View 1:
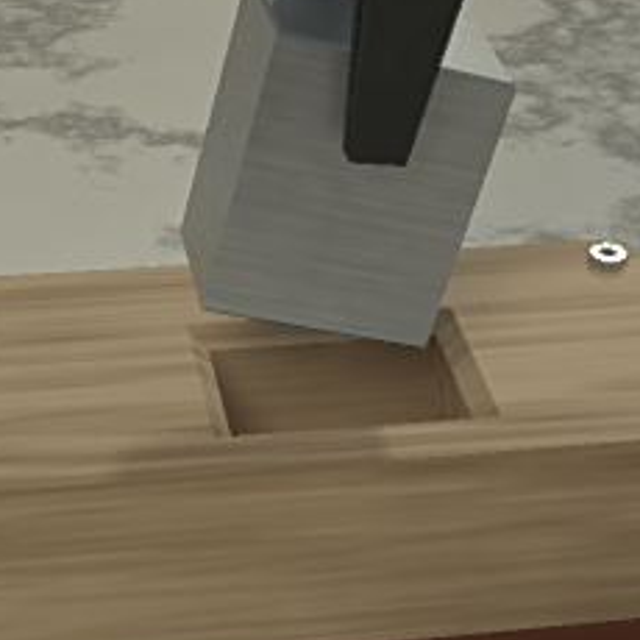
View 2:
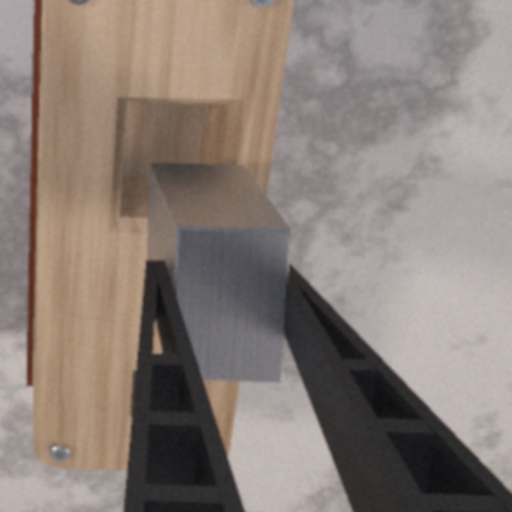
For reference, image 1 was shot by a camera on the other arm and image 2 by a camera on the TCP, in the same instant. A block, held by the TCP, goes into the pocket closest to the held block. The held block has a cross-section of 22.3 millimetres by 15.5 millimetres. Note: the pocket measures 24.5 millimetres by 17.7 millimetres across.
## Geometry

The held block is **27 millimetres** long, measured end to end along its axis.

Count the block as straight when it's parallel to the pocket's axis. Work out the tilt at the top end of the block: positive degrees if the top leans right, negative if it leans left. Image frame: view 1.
+15°
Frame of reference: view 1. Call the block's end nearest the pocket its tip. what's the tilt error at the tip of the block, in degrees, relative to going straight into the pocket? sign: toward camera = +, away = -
+3°
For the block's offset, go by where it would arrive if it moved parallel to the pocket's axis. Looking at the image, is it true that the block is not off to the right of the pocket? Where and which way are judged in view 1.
Yes
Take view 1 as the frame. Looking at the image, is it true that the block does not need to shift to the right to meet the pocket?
No
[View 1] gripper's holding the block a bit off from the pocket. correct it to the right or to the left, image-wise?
to the right
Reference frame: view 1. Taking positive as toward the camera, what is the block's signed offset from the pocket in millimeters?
+3 mm
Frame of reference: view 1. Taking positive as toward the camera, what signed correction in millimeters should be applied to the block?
-3 mm
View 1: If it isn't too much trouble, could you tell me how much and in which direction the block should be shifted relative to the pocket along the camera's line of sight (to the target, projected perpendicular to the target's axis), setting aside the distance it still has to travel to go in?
3 mm away from the camera
